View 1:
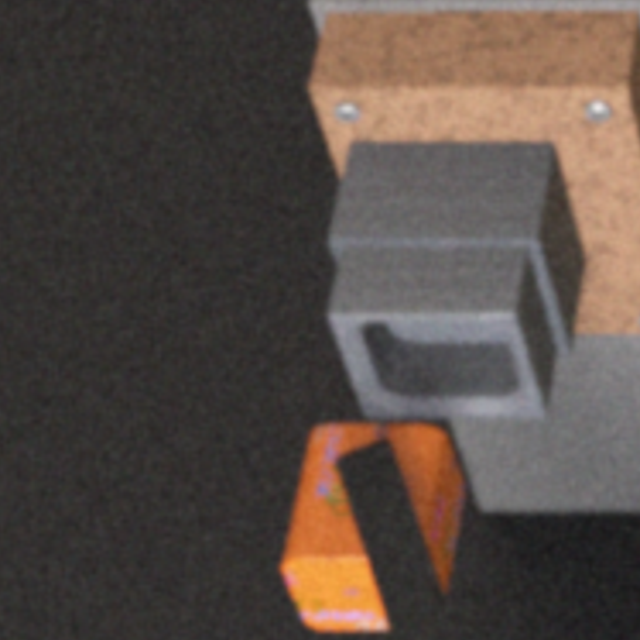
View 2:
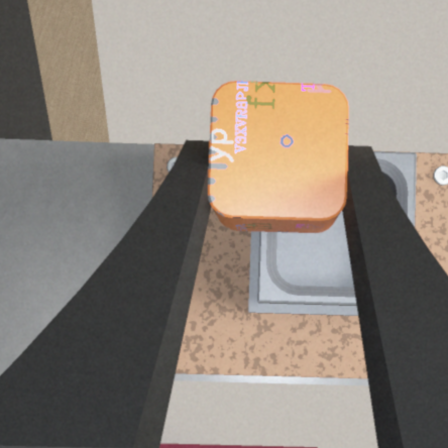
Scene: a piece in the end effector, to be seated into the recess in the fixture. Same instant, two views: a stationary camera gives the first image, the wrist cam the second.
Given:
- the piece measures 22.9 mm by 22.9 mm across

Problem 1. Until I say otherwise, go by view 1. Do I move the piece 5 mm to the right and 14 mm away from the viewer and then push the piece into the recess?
Not yet. That move goes the wrong way. Shift the piece 5 mm to the right and 14 mm toward the viewer. Then slide it straight in.
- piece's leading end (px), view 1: [389, 460]
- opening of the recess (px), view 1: [438, 368]
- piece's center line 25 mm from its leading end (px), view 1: [362, 595]
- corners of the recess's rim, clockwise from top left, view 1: [352, 328], [497, 328], [522, 407], [381, 407]
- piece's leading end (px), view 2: [278, 172]
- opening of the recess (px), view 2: [337, 226]
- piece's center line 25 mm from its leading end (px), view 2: [278, 150]
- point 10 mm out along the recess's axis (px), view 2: [340, 221]
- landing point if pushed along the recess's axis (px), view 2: [277, 179]
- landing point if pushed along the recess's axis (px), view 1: [399, 408]

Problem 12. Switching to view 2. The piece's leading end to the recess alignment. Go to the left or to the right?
right
